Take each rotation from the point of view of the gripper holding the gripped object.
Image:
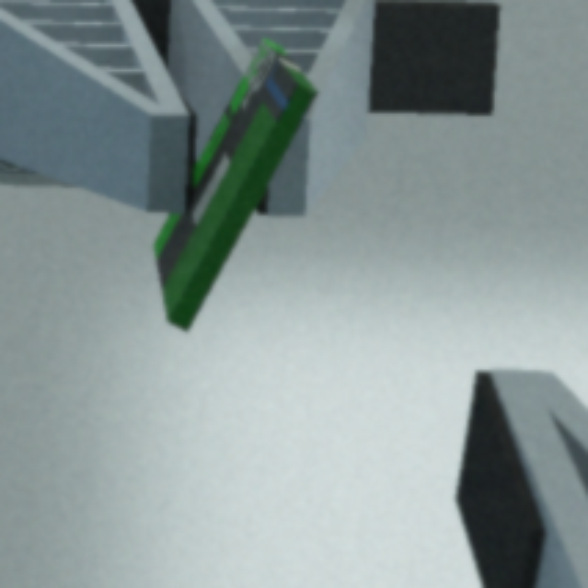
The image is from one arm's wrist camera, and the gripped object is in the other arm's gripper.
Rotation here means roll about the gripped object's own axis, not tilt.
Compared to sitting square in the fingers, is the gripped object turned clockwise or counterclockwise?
counterclockwise

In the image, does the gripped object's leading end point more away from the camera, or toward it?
toward
